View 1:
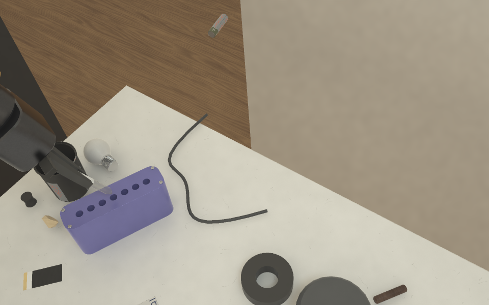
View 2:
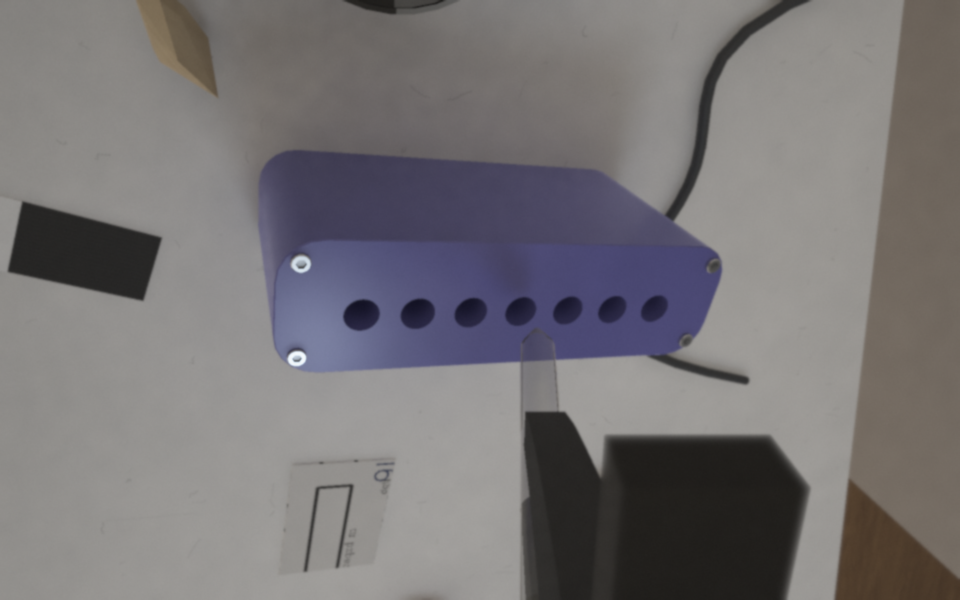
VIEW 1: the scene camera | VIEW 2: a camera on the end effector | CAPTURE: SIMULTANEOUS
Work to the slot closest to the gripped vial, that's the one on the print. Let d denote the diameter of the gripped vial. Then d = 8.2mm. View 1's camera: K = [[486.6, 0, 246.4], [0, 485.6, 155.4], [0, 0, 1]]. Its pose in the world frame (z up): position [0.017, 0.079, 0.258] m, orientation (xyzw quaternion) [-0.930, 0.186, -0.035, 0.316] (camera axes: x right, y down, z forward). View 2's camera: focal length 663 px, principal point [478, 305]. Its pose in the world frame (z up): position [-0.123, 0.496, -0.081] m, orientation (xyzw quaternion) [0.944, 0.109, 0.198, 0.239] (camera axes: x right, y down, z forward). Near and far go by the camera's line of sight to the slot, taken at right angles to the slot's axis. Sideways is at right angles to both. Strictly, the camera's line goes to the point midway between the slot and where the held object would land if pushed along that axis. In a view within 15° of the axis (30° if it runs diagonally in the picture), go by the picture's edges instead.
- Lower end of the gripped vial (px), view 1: [111, 192]
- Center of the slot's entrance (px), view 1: [113, 197]
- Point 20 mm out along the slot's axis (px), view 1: [108, 188]
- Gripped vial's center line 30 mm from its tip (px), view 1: [95, 184]
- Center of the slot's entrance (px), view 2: [520, 311]
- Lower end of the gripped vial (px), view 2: [537, 330]
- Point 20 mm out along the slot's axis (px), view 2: [552, 354]
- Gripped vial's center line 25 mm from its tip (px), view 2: [539, 392]
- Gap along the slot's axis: 10 mm
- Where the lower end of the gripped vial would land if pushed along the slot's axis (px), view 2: [522, 311]
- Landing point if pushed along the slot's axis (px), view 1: [113, 197]
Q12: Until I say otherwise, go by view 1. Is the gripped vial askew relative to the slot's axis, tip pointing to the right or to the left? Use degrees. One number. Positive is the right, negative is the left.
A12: +22
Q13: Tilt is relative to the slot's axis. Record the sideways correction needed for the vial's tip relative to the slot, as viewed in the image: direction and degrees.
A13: Left, 22°
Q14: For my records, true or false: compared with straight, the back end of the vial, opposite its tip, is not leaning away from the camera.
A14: True
